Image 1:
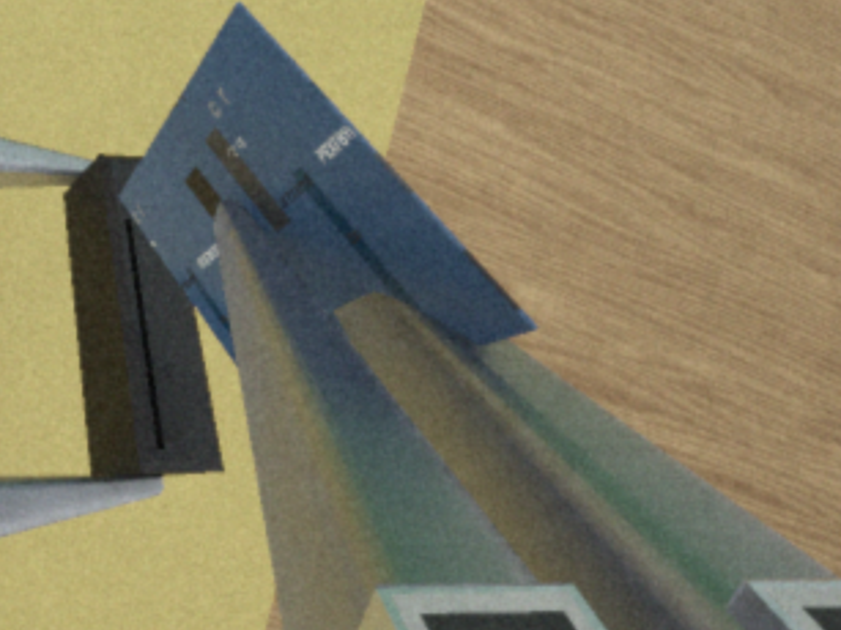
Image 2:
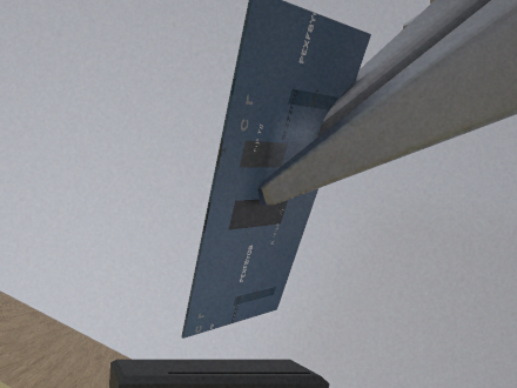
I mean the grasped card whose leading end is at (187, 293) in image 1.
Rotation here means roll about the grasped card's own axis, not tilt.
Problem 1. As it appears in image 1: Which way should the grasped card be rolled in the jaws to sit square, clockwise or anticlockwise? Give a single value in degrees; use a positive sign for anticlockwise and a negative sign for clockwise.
-28
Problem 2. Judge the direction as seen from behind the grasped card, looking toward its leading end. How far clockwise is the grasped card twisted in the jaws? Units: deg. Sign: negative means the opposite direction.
-28
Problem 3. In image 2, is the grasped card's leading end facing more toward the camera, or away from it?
Away
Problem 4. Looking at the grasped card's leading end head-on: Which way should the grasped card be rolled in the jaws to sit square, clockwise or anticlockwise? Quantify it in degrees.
Anticlockwise, 28°
